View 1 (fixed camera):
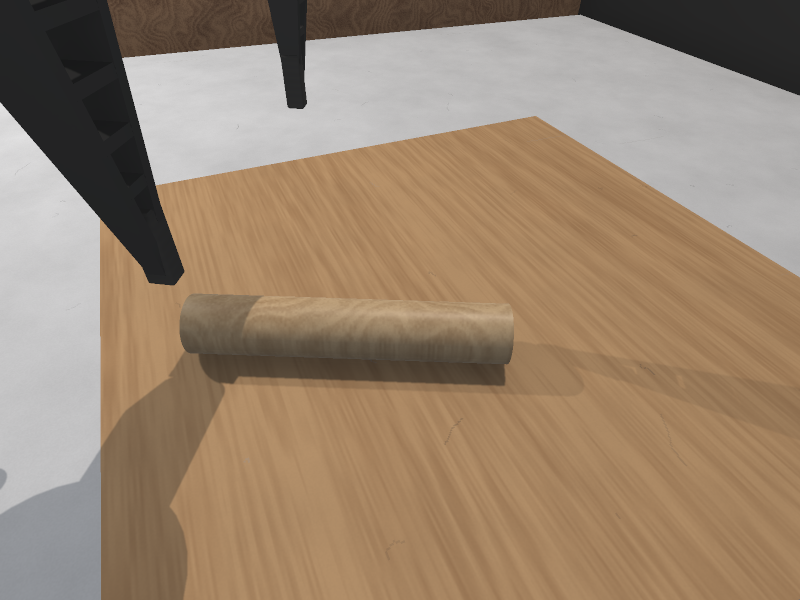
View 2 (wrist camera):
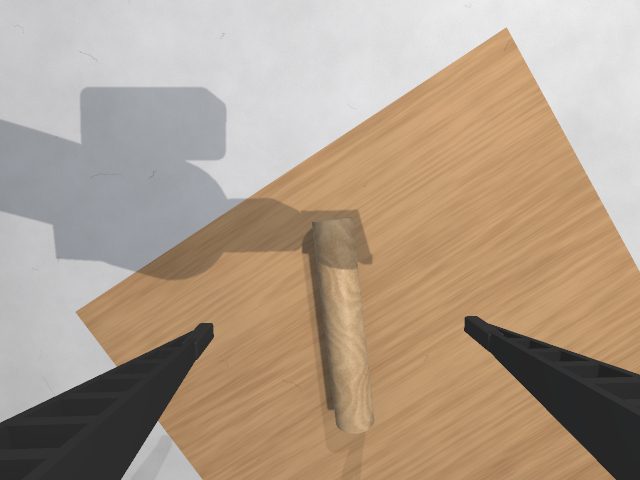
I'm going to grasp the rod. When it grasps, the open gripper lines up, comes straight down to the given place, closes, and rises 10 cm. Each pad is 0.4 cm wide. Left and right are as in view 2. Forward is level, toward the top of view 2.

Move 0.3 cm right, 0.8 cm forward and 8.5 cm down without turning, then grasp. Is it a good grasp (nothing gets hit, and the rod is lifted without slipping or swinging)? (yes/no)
yes
